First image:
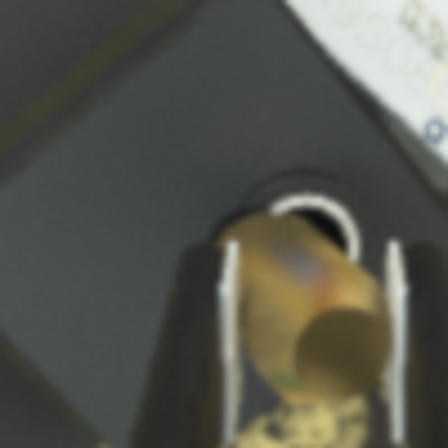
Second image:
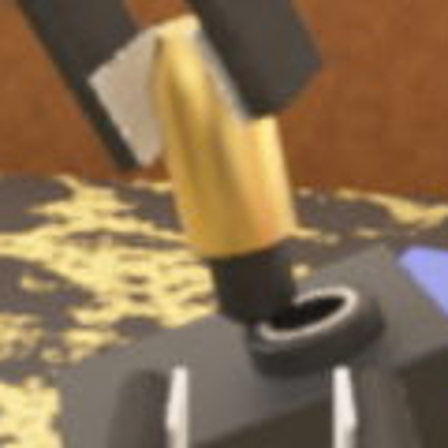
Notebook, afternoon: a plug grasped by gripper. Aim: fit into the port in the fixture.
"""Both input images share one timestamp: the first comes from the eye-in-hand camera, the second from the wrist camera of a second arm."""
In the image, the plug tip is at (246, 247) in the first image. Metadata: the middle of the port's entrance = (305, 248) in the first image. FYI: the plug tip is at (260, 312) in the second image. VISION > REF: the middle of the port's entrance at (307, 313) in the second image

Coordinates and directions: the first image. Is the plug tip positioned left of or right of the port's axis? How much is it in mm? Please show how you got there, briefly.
Tip at (246, 247), port at (305, 248)
Gap along the axis ≈ 0.8 mm
Pushed straight in, it lands at (245, 246)
Its miss has a component of 54.9 px left
Scale that way ≈ 6.82 px/mm
Offset = 54.9 / 6.82 = 8.0 mm
Answer: left, 8.0 mm
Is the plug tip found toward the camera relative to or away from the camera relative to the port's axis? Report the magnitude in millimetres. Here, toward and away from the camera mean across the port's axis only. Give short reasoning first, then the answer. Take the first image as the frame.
The first image: tip at (246, 247), port at (305, 248)
The second image: tip at (260, 312), port at (307, 313)
Let g be the gap along the axis, d the offset away from the first image's camera, and s the offset to the right in the first image
s ≈ -8.1 mm
In the first image it looks -3.6 mm out along the axis: 0.29 g + 0.95 d + 0.07 s = -3.6
In the second image it looks 2.7 mm out along the axis: 0.94 g - 0.33 d - 0.09 s = 2.7
Solving: g = 0.9 mm, d = -3.5 mm
Answer: toward, 3.5 mm
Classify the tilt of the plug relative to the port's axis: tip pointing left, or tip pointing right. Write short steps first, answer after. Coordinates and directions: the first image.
Tip at (246, 247)
30 mm back along its center line: (301, 308)
If it were straight, that would be at (264, 312)
The difference has a component of 35.3 px right
At about 8.14 px/mm, that's 35.3 / 8.14 = 4.3 mm
Its rear end leans asin(4.3 / 30) = 8° that way, so its tip points left
Answer: left
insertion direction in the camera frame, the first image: [-0.13, -0.21, 0.97]
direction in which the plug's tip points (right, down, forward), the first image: [-0.28, -0.20, 0.94]
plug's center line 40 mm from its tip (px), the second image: (204, 70)
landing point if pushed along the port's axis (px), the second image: (262, 317)
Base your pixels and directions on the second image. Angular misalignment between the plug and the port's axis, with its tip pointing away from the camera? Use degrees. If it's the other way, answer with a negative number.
5
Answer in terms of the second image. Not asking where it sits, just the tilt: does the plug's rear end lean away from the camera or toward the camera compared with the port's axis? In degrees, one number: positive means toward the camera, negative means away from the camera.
5
